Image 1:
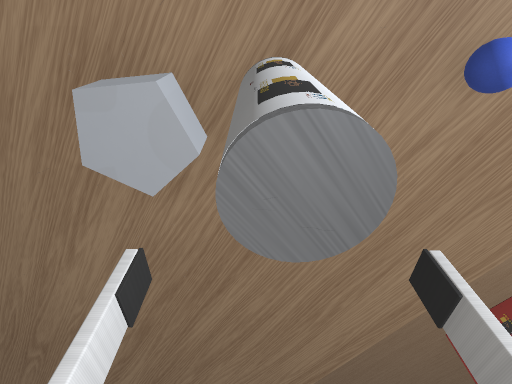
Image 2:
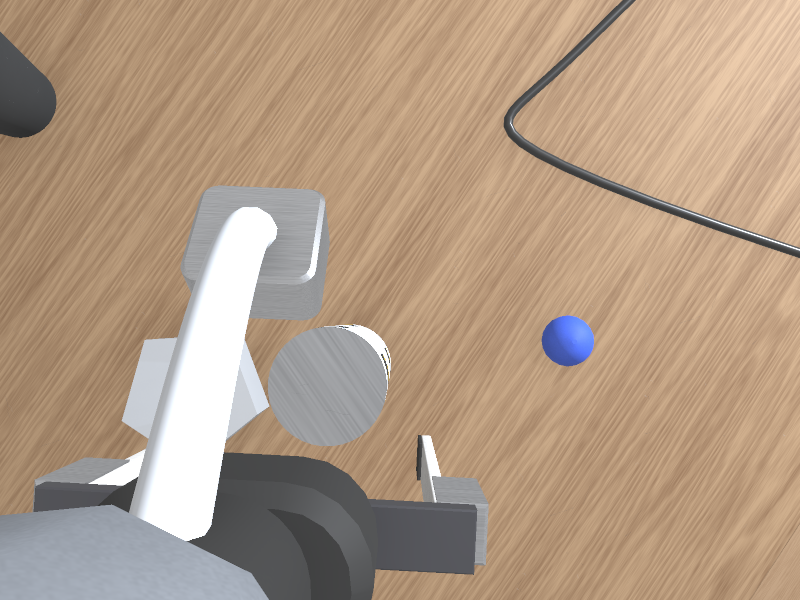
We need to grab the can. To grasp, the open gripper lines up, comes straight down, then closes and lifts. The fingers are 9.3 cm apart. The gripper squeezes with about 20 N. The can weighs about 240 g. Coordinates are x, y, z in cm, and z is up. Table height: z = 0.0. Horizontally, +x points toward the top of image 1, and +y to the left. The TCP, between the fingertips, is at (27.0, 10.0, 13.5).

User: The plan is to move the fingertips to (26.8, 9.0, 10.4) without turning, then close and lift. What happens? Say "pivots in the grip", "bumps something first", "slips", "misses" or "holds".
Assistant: slips

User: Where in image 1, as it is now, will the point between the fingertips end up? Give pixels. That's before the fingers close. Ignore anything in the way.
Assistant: (299, 216)
